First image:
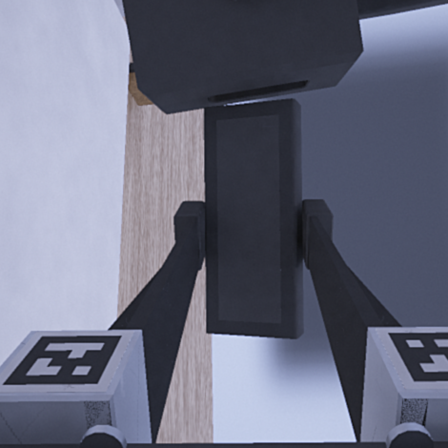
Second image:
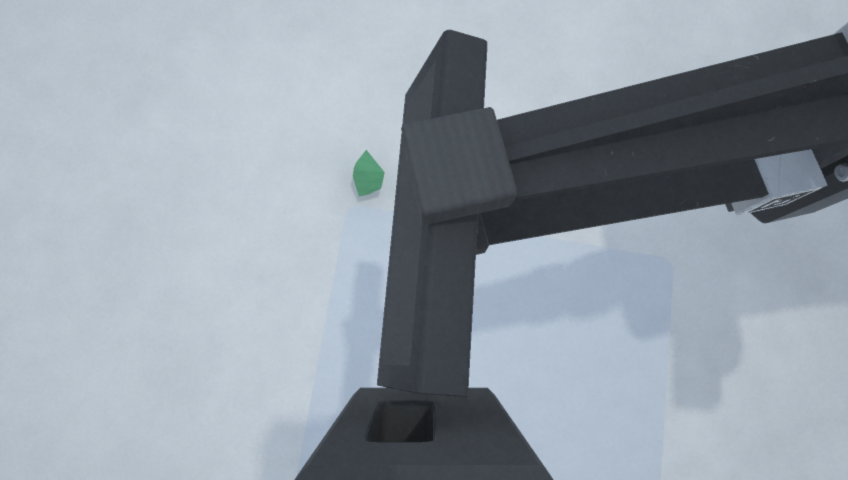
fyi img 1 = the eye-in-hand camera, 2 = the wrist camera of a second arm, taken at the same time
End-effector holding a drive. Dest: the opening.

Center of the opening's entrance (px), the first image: (258, 92)
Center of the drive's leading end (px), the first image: (251, 106)
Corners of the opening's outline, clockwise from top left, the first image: (208, 96), (309, 79), (305, 87), (211, 103)
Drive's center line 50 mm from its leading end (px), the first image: (253, 251)
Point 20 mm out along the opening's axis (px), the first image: (267, 149)
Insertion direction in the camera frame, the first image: [-0.16, -0.98, -0.07]
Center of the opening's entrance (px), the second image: (403, 417)
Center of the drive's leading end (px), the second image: (417, 390)
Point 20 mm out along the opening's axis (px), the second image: (403, 321)
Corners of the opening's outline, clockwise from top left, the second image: (380, 400), (432, 400), (435, 441), (363, 441)
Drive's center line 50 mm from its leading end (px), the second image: (434, 175)
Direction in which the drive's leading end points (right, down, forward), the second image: [-0.08, 0.97, -0.25]
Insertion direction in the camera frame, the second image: [0.00, 0.99, -0.10]
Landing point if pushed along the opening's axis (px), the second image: (417, 414)
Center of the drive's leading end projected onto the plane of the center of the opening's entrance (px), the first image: (249, 92)
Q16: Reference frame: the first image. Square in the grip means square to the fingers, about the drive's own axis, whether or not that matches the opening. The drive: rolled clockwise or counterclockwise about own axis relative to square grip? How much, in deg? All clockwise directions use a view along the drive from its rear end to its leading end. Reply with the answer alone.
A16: Counterclockwise, 18°
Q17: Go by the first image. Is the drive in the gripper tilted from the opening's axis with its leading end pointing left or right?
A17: Right
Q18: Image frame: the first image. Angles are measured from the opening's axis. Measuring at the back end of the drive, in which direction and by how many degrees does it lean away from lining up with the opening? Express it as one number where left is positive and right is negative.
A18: +8°
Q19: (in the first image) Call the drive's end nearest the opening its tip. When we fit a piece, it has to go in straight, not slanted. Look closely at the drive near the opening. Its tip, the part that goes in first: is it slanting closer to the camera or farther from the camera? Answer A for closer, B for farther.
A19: B
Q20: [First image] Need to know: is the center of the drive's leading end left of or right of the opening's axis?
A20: Left
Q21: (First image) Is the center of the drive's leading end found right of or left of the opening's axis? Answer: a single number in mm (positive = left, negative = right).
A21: +3.0
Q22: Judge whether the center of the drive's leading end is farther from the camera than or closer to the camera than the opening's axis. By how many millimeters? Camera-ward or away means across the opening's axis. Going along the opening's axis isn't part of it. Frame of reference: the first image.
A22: Closer, 2.9 mm
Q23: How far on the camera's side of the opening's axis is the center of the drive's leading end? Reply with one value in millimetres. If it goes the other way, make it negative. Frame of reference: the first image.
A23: +2.9
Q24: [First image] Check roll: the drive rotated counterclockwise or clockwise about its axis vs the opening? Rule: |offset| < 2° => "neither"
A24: Counterclockwise
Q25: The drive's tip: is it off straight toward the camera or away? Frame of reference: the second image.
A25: Toward, by 9°.
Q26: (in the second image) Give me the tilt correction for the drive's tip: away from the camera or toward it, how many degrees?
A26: Away from the camera, 9°
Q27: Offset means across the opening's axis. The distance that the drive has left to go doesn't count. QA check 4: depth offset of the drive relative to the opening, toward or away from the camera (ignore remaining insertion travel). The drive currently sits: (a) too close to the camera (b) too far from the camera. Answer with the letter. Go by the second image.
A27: b
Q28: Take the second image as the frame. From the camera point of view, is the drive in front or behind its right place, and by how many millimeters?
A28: Behind, 3.1 mm
